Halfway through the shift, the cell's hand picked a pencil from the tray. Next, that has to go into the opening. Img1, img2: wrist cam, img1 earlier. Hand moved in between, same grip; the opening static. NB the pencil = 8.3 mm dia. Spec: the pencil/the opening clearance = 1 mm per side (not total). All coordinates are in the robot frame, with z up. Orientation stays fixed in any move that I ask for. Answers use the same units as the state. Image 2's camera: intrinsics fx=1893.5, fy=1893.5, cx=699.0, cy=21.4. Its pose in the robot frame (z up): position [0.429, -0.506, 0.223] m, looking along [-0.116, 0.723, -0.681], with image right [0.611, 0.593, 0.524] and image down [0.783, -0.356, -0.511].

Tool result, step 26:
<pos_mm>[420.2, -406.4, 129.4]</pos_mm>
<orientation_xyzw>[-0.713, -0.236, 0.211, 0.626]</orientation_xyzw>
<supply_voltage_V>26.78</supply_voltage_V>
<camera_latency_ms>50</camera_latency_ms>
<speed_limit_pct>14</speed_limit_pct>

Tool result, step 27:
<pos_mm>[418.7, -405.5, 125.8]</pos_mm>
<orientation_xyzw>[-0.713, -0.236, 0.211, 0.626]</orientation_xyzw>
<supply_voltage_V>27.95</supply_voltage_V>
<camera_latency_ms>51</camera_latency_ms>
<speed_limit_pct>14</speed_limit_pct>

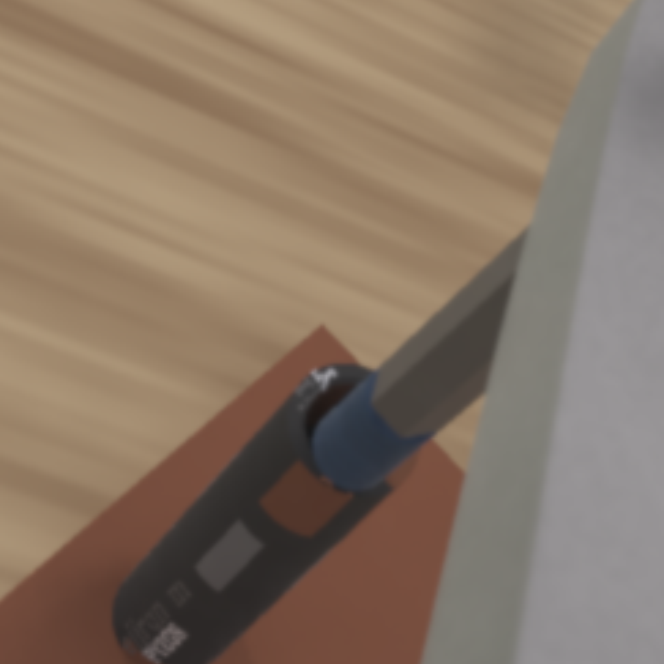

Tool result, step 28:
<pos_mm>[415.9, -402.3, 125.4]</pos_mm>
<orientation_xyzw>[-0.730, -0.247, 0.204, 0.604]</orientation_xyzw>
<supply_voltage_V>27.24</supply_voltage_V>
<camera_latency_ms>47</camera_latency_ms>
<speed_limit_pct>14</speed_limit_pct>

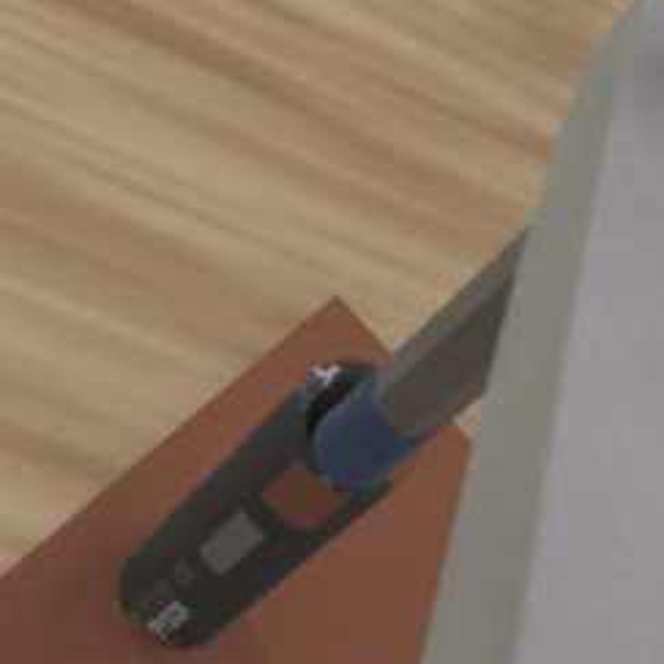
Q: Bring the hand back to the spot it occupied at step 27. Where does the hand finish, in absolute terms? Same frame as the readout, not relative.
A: [418.7, -405.5, 125.8]

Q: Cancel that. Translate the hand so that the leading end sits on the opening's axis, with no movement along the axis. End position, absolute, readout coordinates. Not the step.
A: [414.2, -399.1, 125.4]
